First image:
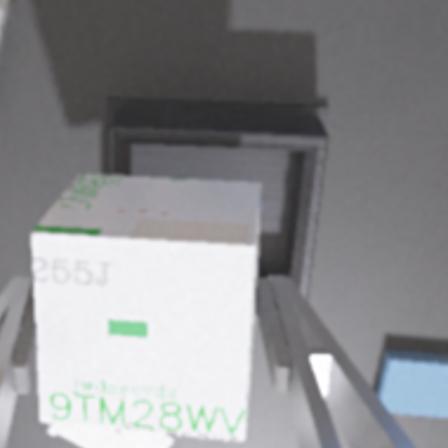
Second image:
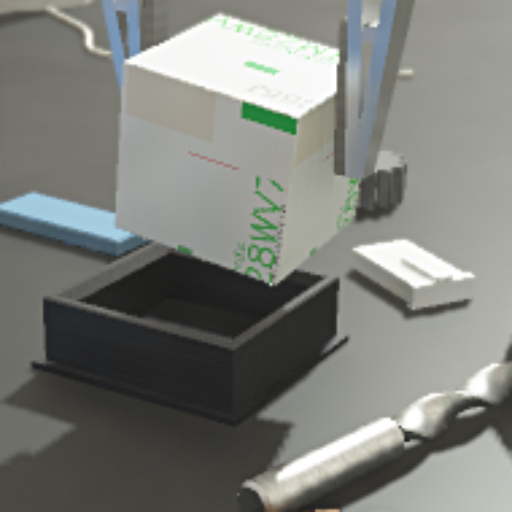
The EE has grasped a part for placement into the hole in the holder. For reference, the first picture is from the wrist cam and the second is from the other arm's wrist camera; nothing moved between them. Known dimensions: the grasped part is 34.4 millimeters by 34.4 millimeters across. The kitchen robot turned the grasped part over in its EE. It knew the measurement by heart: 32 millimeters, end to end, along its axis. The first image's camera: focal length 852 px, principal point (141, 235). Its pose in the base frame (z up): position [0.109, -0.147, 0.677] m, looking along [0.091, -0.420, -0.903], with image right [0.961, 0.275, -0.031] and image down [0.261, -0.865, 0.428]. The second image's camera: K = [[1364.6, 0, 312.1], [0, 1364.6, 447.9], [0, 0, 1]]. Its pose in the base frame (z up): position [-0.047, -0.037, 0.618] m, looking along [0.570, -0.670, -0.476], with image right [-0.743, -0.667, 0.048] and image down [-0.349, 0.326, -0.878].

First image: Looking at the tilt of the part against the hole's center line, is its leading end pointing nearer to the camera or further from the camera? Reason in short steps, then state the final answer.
Leading end at (167, 262)
30 mm back along its center line: (143, 332)
If it were straight, that would be at (167, 347)
The difference has a component of 14.1 px nearer to the camera
At about 5.26 px/mm, that's 14.1 / 5.26 = 2.7 mm
Its back end leans asin(2.7 / 30) = 5° that way, so its leading end points further from the camera
So: Further
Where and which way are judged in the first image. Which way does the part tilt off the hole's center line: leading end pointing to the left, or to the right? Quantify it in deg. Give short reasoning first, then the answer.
Leading end at (167, 262)
30 mm back along its center line: (143, 332)
If it were straight, that would be at (167, 347)
The difference has a component of 23.4 px to the left
At about 6.16 px/mm, that's 23.4 / 6.16 = 3.8 mm
Its back end leans asin(3.8 / 30) = 7° that way, so its leading end points to the right
So: Right, 7 degrees
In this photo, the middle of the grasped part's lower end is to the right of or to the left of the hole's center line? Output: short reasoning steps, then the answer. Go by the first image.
Leading end at (167, 262), hole at (213, 231)
Gap along the axis ≈ 15.1 mm
Pushed straight in, it lands at (168, 230)
Its miss has a component of 44.8 px to the left
Scale that way ≈ 4.77 px/mm
Offset = 44.8 / 4.77 = 9.4 mm
So: Left
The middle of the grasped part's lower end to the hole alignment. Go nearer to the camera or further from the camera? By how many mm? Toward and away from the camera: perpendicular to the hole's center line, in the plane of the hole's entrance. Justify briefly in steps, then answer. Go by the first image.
The first image: leading end at (167, 262), hole at (213, 231)
The second image: leading end at (238, 223), hole at (195, 286)
Let g be the gap along the axis, d the offset away from the first image's camera, and s the offset to the right in the first image
s ≈ -9.4 mm
In the first image it looks 5.2 mm out along the axis: 0.43 g + 0.9 d + 0.06 s = 5.2
In the second image it looks 12.2 mm out along the axis: 0.93 g + 0.33 d + 0.16 s = 12.2
Solving: g = 15.0 mm, d = -0.8 mm
So: Further, 0.8 mm
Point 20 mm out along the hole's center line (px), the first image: (217, 275)
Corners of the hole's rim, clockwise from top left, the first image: (130, 147), (307, 154), (288, 307), (126, 301)
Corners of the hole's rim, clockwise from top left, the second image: (70, 294), (169, 243), (314, 277), (226, 335)
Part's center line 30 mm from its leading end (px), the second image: (254, 75)
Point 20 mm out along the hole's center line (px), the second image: (196, 190)
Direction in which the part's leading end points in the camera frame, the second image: [-0.13, 0.80, 0.58]
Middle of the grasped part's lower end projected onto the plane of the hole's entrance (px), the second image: (236, 295)
